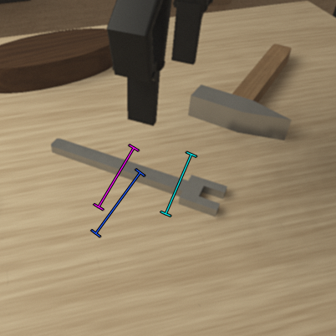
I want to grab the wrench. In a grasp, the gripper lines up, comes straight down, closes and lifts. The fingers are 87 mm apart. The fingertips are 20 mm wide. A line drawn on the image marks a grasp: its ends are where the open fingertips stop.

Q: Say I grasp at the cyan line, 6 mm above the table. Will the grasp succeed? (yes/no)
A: yes
